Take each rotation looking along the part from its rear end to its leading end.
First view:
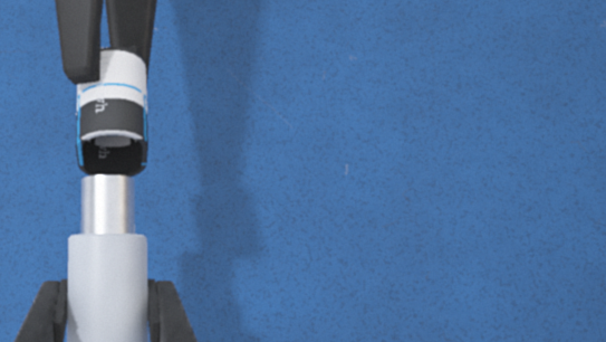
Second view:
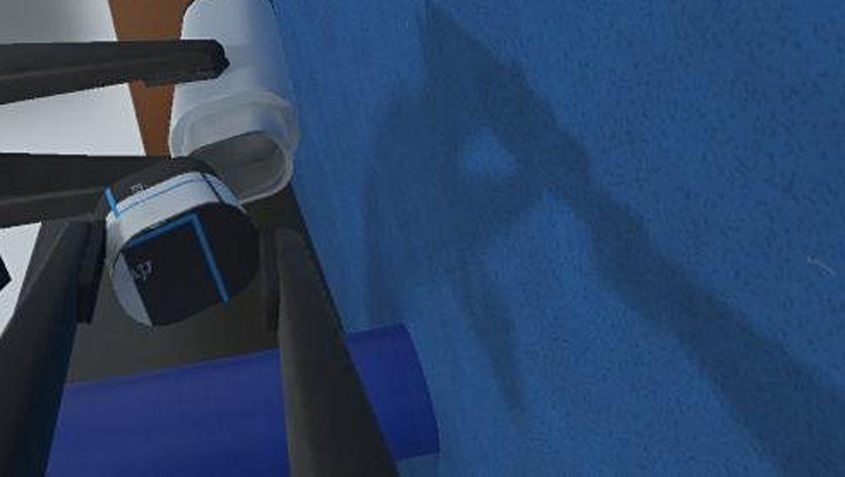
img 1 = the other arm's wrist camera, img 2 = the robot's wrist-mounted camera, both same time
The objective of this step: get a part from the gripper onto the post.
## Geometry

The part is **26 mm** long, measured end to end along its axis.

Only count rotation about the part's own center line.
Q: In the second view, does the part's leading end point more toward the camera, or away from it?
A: away

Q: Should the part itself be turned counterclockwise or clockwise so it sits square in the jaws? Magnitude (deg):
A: 22° clockwise

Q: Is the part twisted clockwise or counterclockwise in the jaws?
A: counterclockwise
